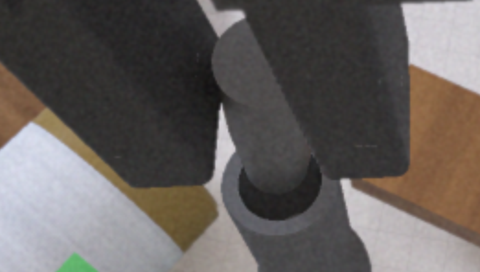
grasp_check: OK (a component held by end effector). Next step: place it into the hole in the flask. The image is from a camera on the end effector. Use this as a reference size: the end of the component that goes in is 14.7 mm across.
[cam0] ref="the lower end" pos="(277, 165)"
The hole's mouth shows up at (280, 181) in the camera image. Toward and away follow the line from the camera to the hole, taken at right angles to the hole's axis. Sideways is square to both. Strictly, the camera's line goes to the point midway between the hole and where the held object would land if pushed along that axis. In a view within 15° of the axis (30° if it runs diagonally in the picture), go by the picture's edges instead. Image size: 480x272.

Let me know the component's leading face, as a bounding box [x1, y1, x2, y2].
[245, 136, 308, 194]
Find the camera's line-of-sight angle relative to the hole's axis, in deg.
22 degrees
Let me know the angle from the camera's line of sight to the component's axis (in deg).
21 degrees
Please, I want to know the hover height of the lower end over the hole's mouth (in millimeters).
4.7 mm
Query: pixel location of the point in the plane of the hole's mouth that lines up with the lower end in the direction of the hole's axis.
(280, 174)
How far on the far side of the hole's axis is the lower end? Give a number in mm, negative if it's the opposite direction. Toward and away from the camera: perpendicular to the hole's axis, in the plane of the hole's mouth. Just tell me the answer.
1.3
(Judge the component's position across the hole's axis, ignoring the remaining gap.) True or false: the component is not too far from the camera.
False
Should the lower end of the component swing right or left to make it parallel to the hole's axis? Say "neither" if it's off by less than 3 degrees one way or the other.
right
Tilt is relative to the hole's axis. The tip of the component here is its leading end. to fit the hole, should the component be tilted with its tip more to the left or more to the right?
right
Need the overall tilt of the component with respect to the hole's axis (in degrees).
6 degrees
